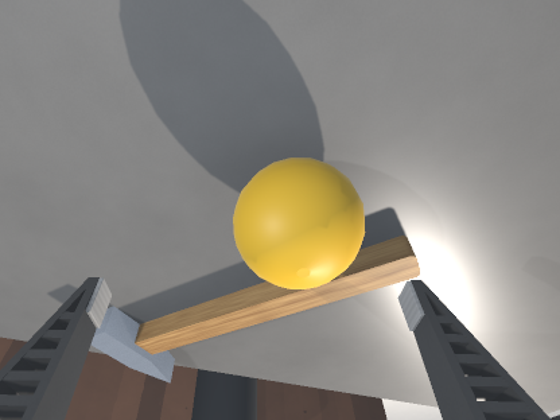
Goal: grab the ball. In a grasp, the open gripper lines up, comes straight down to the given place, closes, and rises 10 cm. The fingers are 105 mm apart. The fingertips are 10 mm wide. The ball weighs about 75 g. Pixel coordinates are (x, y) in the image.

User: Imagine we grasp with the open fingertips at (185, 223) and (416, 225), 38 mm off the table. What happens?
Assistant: It's held firmly, and lifts cleanly.
